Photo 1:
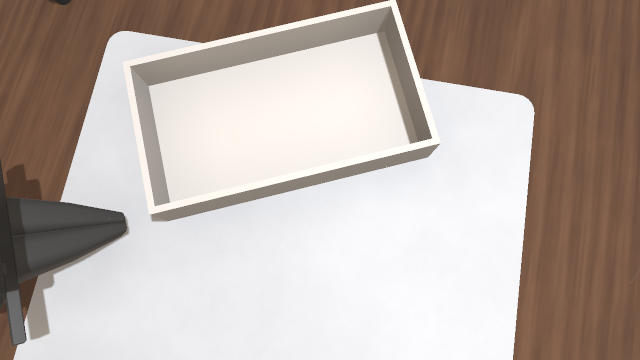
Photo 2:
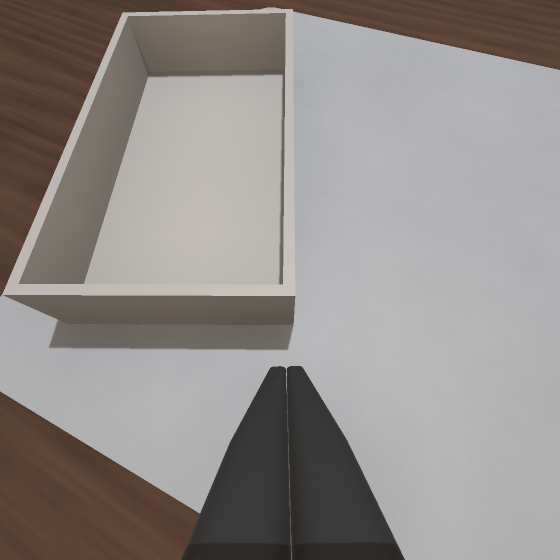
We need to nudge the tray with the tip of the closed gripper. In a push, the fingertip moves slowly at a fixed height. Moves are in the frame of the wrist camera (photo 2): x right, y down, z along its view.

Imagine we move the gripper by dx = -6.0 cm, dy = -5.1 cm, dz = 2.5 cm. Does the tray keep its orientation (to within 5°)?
No.
